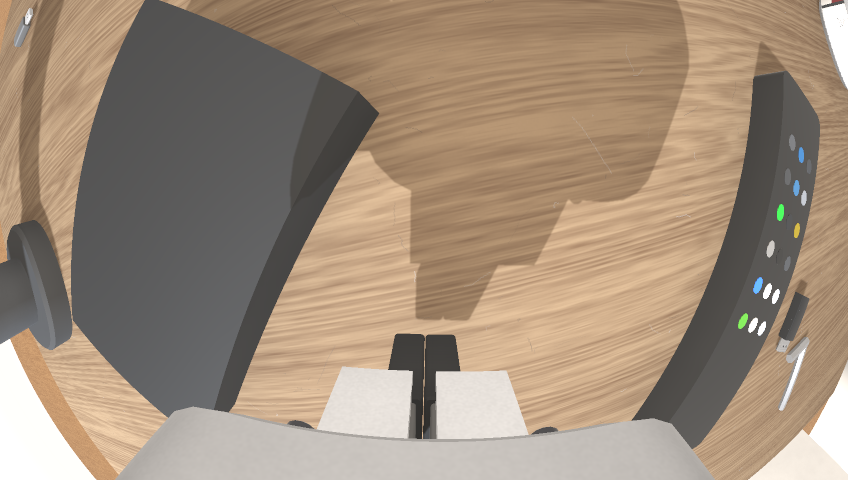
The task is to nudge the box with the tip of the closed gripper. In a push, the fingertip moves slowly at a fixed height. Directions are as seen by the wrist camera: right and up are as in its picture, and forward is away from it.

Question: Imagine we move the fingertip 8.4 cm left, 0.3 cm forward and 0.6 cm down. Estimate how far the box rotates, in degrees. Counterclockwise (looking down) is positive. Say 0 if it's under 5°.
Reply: -25

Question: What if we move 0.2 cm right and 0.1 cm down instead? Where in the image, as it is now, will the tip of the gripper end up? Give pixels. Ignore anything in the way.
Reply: (432, 360)

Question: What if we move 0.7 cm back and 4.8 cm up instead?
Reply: (424, 186)

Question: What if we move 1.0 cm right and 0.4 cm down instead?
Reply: (456, 368)
